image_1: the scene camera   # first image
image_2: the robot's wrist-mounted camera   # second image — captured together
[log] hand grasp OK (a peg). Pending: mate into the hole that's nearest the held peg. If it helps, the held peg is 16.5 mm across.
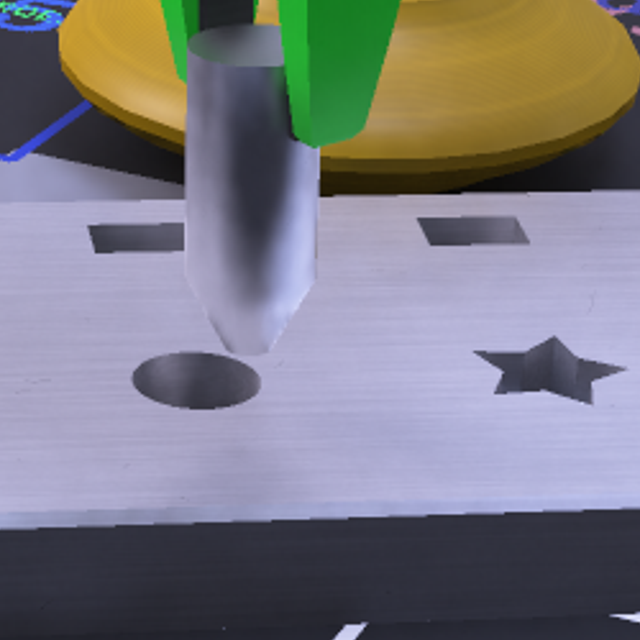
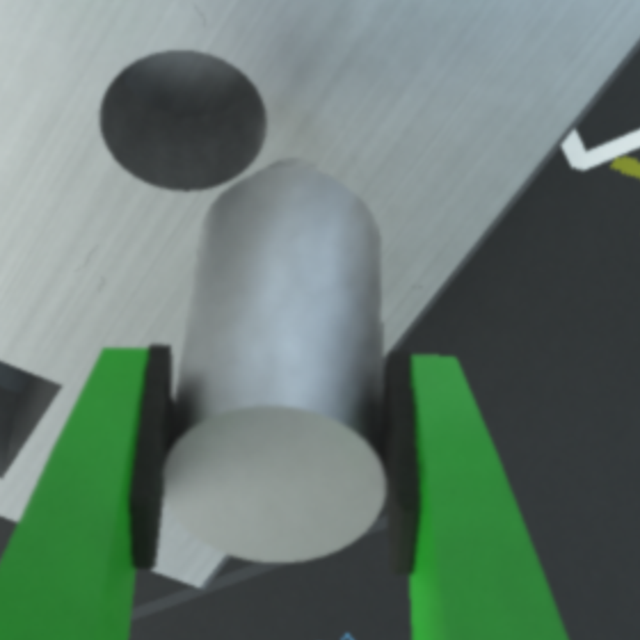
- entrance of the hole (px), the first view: (196, 380)
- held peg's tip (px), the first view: (248, 346)
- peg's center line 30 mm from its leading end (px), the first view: (253, 121)
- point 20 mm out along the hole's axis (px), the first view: (203, 239)
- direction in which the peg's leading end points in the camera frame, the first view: [-0.01, 0.89, 0.46]
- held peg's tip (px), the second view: (293, 183)
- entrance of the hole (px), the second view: (183, 123)
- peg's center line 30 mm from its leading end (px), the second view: (279, 397)
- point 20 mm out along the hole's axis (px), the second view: (172, 242)
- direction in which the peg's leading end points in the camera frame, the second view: [0.02, -0.57, 0.82]
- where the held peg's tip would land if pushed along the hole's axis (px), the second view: (293, 129)
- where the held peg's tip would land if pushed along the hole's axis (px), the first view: (244, 413)
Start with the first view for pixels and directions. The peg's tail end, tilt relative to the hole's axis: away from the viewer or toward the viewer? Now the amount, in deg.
away, 2 deg
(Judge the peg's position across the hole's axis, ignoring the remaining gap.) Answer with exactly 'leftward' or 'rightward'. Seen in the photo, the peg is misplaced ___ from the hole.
rightward
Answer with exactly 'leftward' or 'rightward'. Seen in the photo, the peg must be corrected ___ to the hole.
leftward
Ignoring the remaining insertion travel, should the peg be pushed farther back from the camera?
Yes.
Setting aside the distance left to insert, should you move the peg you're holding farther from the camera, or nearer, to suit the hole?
Farther
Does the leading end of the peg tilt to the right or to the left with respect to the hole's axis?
right
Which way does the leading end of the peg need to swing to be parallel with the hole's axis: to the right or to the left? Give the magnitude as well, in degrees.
left, 2 deg
